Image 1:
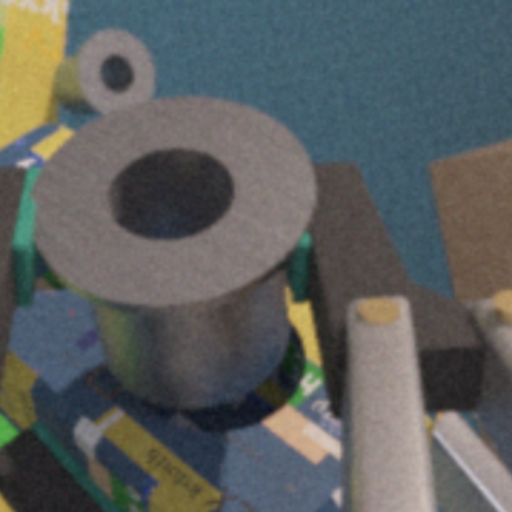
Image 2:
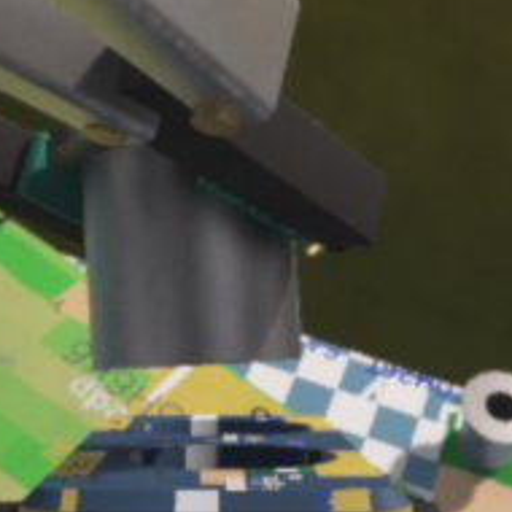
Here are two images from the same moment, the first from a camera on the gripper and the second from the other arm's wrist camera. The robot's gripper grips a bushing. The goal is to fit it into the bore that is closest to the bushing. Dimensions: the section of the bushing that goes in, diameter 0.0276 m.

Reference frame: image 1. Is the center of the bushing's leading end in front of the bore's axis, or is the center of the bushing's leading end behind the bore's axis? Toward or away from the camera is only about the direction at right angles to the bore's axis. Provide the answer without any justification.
In front
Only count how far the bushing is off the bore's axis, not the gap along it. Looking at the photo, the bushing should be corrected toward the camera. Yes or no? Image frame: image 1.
No
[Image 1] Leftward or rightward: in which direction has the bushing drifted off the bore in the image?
Leftward
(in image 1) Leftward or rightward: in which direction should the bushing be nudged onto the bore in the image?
Rightward
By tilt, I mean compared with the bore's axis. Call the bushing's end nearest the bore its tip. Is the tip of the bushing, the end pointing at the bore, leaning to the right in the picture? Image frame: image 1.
Yes
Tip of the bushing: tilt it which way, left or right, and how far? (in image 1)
5° to the left
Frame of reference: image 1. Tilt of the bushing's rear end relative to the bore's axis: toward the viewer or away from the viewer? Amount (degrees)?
0°
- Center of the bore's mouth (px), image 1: [216, 358]
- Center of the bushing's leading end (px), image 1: [195, 330]
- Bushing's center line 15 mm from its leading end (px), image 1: [183, 266]
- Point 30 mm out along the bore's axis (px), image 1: [213, 232]
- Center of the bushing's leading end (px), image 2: [196, 364]
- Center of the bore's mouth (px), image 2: [232, 456]
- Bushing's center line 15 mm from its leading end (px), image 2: [190, 251]
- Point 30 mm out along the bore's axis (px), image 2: [232, 228]
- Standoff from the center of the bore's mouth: 12.1 mm
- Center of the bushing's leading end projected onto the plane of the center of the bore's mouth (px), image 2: [197, 456]
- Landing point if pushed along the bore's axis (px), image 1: [196, 377]
